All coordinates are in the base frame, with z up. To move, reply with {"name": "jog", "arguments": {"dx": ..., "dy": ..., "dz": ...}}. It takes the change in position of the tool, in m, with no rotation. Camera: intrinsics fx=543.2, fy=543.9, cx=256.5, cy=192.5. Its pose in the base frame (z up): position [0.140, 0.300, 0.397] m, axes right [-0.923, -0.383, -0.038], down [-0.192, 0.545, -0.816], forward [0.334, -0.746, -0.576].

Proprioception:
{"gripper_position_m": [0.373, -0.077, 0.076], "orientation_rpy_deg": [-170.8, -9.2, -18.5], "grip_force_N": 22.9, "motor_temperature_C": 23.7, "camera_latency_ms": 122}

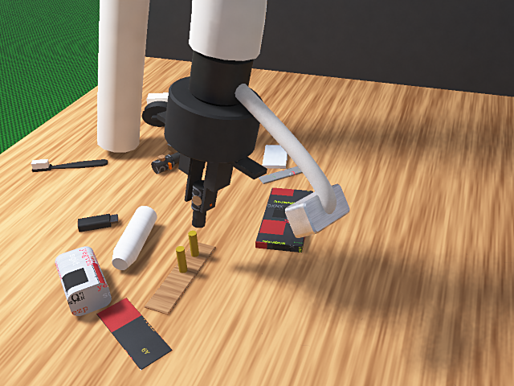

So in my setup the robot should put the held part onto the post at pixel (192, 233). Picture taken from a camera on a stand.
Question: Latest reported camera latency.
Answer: 122 ms

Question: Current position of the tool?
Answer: [0.373, -0.077, 0.076]
